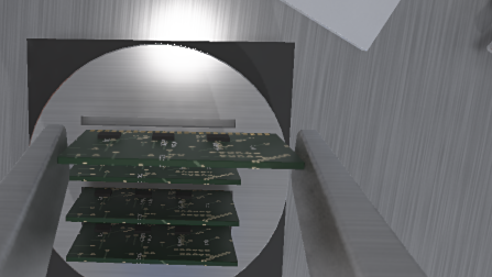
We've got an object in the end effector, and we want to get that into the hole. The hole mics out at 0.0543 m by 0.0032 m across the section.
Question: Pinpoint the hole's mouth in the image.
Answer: (157, 122)
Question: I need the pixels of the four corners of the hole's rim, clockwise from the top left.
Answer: (80, 116), (235, 119), (235, 128), (80, 125)
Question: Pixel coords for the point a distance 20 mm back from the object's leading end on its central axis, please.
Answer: (180, 146)
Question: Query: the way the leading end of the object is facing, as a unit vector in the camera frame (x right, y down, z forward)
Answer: [0.05, -0.18, 0.98]
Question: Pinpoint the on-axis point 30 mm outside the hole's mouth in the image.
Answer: (153, 135)
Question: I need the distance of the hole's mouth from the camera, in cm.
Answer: 21.4 cm
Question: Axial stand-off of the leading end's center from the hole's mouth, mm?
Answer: Can't tell exactly when looking along the axis: probably 28 to 50 mm. A side view would settle it.
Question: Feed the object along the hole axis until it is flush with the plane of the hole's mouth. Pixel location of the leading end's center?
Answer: (180, 115)
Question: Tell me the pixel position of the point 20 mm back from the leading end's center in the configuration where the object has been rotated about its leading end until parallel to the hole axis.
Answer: (180, 146)
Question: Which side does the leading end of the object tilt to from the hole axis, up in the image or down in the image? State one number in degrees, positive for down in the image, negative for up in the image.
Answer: 0
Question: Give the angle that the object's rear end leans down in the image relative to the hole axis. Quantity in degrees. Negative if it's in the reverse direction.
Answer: 0
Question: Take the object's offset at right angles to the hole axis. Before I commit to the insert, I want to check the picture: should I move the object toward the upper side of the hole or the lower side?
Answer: Move it toward the lower side in the picture.
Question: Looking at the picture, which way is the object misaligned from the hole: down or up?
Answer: Up
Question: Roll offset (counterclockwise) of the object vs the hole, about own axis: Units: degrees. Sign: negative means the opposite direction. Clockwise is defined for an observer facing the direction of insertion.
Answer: 0
